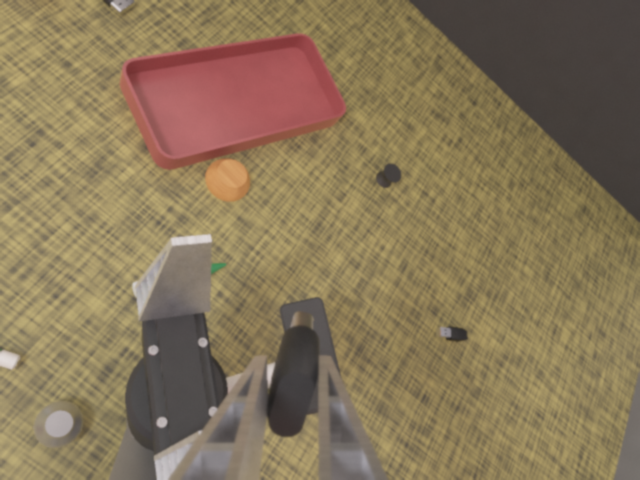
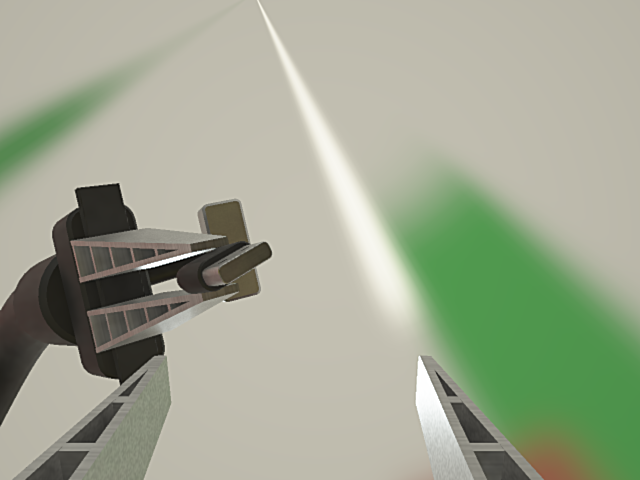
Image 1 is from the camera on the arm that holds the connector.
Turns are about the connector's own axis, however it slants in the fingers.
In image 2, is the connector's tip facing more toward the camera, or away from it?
toward

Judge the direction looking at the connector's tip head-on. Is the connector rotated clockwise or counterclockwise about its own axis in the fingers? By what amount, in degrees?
counterclockwise, 15°

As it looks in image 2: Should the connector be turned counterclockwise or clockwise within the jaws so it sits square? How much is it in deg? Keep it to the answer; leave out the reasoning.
clockwise, 15°

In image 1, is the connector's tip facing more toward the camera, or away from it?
away
